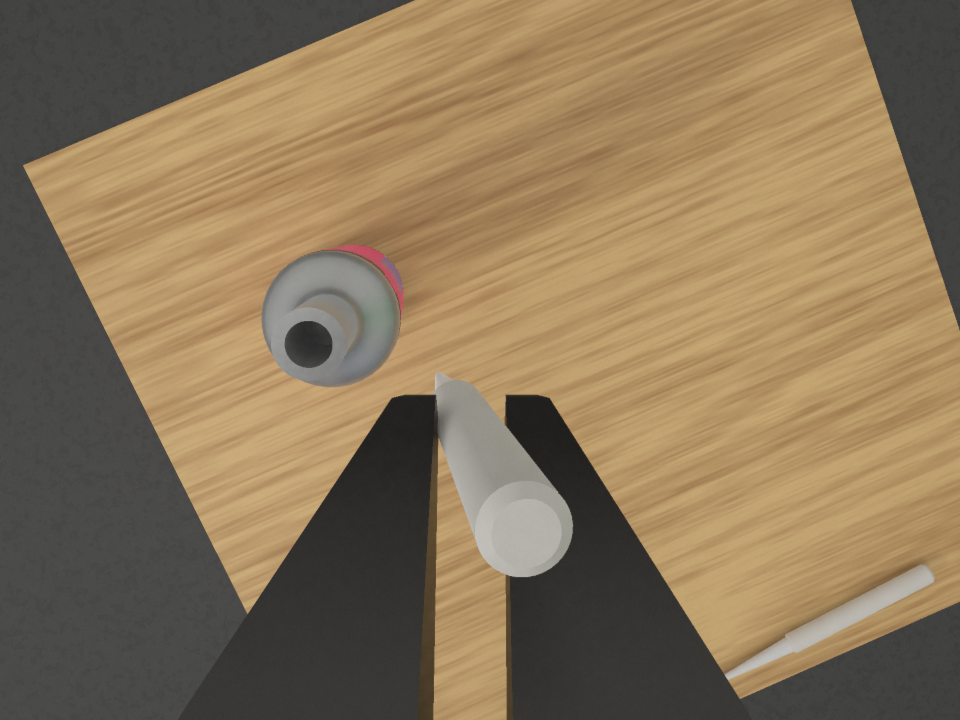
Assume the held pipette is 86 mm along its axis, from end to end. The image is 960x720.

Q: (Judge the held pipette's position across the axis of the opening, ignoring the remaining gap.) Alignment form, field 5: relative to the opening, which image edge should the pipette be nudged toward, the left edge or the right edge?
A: Left edge
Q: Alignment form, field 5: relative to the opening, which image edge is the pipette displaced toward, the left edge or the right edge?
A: Right edge
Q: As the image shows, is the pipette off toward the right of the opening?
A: Yes
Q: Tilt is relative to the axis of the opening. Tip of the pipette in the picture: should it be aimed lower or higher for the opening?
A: higher
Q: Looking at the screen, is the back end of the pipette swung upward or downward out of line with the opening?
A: upward
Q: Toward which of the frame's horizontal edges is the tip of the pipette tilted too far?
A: Toward the bottom edge
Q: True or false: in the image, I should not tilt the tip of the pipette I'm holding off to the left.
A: True
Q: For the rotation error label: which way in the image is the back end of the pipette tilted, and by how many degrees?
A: Right, 2°
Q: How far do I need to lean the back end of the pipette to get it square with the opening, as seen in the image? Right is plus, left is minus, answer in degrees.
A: -2°
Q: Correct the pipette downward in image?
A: No
